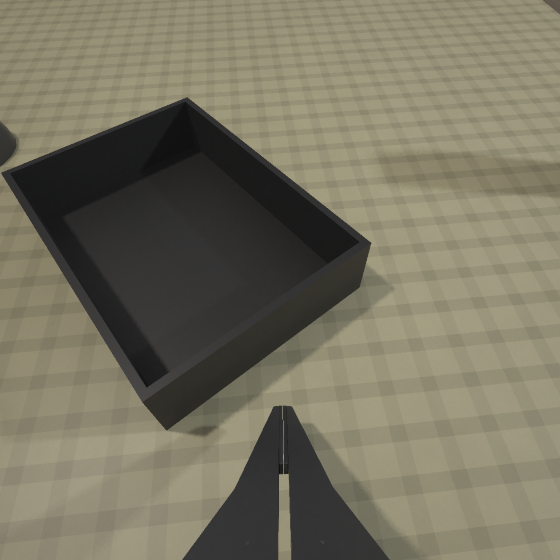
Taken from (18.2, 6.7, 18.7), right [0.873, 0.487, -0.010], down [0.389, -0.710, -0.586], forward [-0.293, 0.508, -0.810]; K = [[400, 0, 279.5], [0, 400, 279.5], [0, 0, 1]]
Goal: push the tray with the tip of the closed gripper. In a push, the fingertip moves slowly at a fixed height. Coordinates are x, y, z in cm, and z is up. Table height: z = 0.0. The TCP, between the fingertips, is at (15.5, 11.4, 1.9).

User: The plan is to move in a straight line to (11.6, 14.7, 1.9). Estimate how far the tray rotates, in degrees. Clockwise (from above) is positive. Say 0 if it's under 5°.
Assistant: 0

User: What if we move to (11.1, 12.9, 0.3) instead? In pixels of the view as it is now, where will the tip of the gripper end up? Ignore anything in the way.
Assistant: (220, 352)

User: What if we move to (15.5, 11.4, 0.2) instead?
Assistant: (283, 421)

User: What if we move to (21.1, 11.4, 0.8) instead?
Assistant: (404, 485)

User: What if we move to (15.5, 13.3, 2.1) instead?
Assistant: (303, 370)
